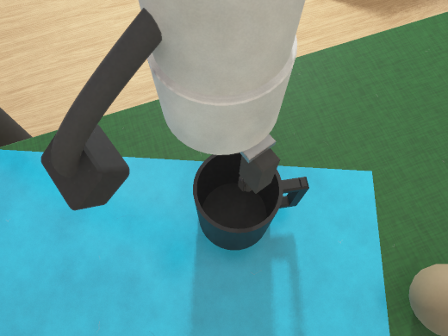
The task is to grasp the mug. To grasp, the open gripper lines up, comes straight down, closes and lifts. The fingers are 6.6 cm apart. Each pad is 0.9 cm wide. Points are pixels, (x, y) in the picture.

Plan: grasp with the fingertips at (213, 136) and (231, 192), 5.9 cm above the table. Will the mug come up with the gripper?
Yes.
